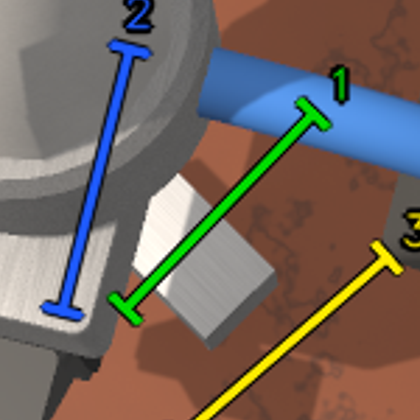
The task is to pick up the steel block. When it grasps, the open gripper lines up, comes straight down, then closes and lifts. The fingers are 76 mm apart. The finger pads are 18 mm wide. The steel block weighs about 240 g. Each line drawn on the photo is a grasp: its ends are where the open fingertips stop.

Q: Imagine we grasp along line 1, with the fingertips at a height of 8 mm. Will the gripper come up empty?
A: No.
